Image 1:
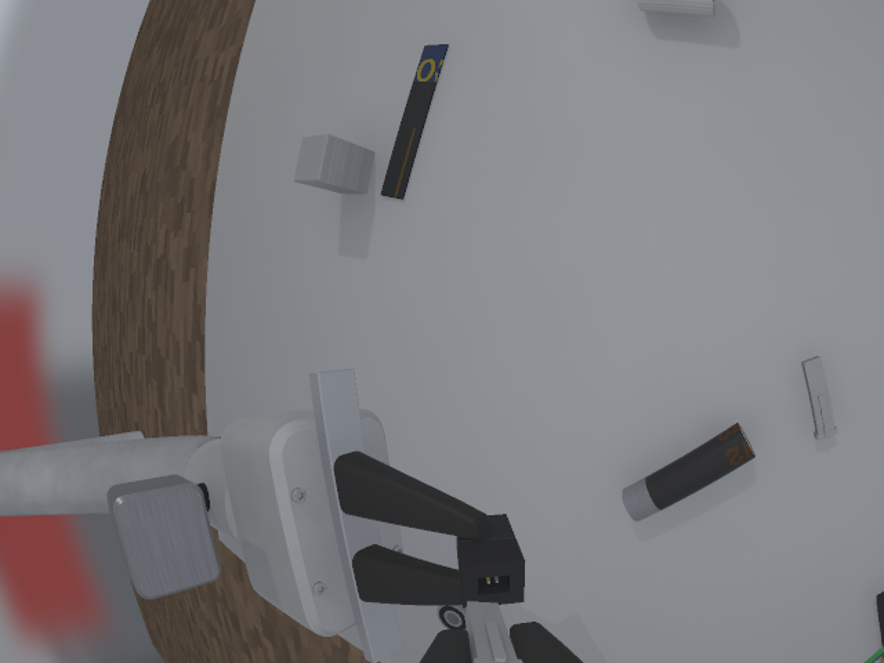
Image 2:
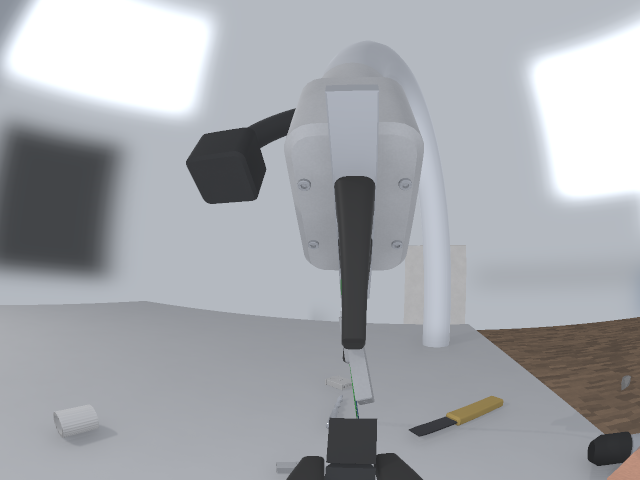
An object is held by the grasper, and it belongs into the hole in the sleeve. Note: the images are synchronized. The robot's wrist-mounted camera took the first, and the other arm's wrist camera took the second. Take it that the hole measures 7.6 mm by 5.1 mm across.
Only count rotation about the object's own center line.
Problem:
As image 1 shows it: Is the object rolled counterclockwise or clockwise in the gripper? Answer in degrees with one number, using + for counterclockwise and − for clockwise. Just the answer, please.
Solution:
-9.9
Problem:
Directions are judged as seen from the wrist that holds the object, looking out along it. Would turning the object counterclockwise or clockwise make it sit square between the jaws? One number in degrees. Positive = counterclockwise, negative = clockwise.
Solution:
9.9
